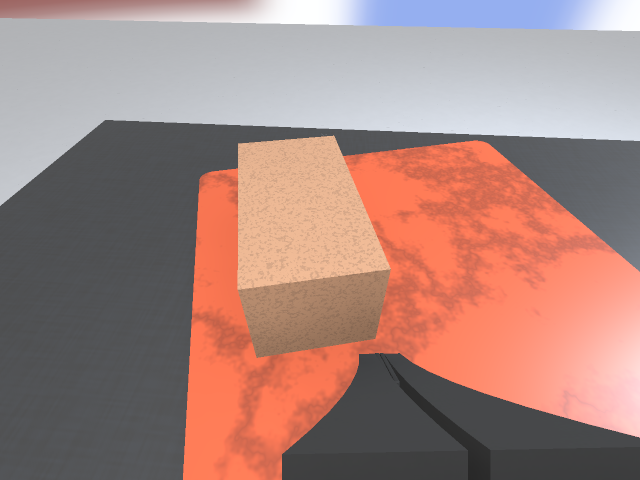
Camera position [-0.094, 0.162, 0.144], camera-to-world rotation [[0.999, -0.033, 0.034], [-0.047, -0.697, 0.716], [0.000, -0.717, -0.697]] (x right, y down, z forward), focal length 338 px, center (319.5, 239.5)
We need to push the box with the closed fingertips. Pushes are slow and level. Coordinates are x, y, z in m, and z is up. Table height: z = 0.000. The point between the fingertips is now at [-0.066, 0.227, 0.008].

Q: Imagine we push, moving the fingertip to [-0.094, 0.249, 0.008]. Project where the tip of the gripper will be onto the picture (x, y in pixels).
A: [312, 318]

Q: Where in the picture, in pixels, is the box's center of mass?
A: [300, 232]

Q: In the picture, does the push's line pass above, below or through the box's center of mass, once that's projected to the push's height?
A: Below it

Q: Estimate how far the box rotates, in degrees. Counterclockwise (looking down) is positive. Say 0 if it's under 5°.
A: -10
